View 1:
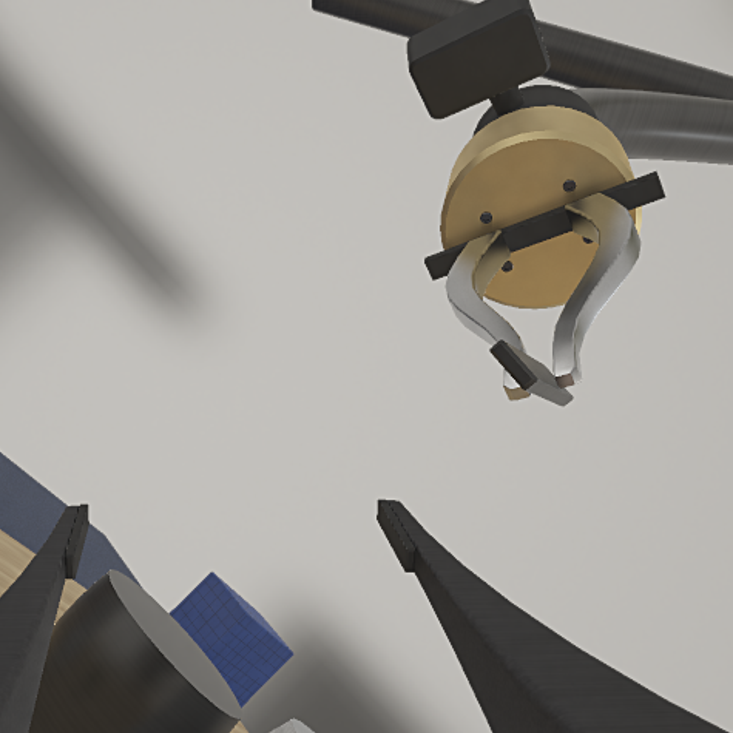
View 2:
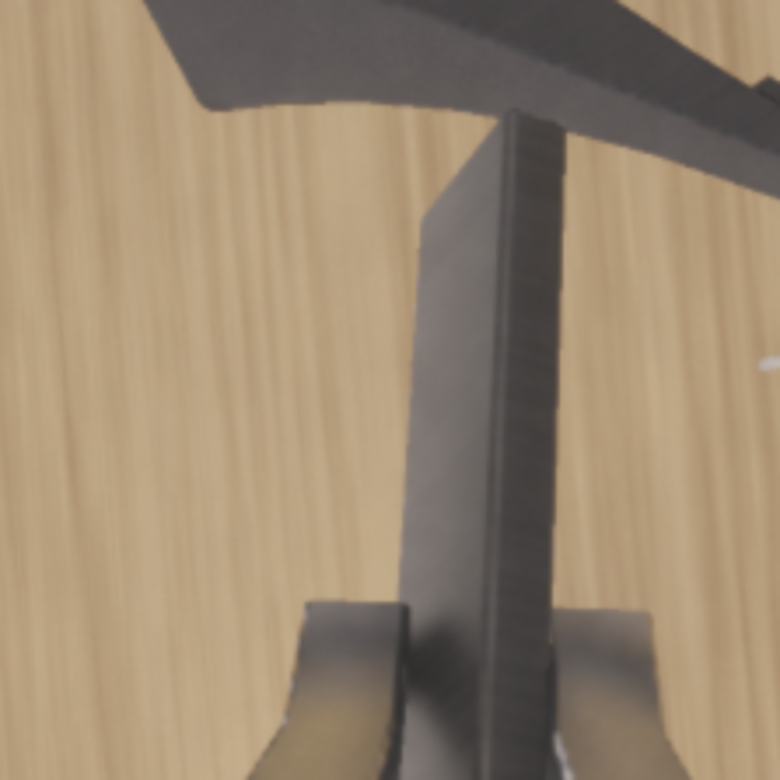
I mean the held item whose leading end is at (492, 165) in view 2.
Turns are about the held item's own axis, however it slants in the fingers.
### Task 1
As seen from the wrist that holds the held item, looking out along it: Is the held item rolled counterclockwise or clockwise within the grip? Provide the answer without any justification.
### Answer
clockwise
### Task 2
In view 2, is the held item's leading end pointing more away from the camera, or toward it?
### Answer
away
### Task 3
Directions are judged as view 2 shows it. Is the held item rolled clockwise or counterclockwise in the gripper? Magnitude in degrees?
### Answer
clockwise, 24.2°
